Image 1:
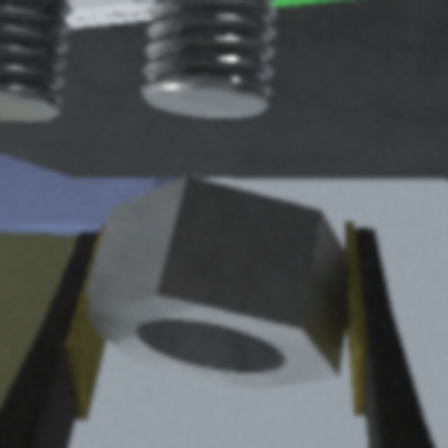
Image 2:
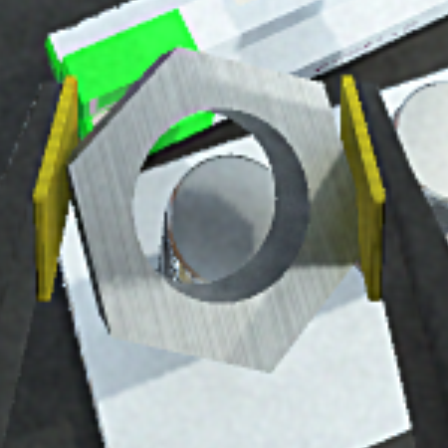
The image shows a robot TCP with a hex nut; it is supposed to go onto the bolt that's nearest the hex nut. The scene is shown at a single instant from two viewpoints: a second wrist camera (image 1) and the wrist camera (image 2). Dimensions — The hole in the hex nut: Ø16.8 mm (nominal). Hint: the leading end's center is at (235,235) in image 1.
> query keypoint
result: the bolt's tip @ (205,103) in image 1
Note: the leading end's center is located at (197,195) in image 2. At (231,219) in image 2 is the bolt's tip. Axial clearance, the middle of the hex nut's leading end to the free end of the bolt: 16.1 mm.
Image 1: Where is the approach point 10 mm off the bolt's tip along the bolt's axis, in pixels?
(198,184)

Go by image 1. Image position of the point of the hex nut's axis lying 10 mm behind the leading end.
(217,316)

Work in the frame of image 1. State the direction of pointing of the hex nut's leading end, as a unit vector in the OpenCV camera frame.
[0.16, -0.84, 0.51]

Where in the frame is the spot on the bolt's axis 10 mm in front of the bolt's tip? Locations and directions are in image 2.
(240,195)

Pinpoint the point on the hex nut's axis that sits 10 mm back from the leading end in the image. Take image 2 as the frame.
(215,201)

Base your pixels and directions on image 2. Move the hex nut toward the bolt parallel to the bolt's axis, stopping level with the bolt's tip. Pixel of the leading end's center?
(188,233)

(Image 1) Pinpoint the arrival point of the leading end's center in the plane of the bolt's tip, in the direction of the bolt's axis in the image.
(246,103)

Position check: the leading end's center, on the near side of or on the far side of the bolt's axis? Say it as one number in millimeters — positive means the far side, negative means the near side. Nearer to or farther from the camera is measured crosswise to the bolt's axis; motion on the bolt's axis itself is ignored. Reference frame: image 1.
-2.1

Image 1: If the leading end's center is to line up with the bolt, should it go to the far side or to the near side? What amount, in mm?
2.1 mm to the far side

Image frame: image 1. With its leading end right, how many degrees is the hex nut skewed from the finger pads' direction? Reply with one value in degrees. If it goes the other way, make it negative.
10

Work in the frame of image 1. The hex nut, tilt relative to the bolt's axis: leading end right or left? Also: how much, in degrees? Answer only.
8° right

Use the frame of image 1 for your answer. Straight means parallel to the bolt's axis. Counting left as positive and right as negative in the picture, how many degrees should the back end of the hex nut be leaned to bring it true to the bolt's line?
-8°

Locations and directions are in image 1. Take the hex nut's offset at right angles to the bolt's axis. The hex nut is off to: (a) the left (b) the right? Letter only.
b

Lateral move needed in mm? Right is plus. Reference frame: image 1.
-4.9 mm

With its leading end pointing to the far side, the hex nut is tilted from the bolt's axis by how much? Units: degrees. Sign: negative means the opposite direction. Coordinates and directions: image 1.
17

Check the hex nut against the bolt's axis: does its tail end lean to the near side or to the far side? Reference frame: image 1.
near side

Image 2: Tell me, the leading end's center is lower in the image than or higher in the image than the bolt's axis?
lower

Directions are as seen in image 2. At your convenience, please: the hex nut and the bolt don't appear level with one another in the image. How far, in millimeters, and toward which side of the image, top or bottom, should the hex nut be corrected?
Toward the top, 1.7 mm
